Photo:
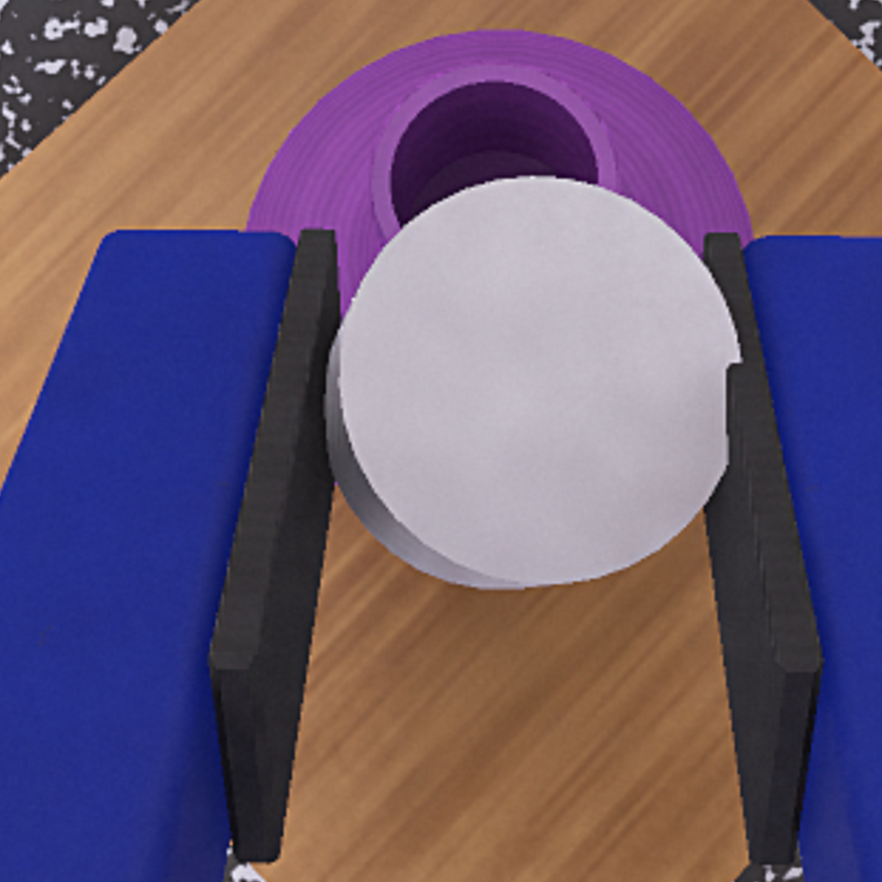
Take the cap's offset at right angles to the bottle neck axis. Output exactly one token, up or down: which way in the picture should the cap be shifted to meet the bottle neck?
up
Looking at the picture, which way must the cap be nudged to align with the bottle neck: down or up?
Up
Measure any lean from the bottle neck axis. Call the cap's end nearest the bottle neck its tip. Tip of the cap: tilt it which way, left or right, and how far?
10° to the right
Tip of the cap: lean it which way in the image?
Right
